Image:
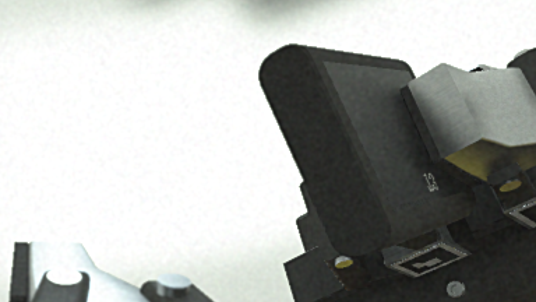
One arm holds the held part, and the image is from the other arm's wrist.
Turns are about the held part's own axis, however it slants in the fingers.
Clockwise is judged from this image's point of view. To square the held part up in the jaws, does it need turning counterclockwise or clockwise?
counterclockwise

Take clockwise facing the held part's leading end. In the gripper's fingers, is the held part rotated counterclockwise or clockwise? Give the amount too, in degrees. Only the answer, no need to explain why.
clockwise, 5.0°

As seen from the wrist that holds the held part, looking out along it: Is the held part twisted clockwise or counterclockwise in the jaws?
counterclockwise

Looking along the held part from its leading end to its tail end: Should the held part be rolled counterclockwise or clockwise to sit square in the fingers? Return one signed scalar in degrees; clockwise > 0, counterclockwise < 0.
-5.0
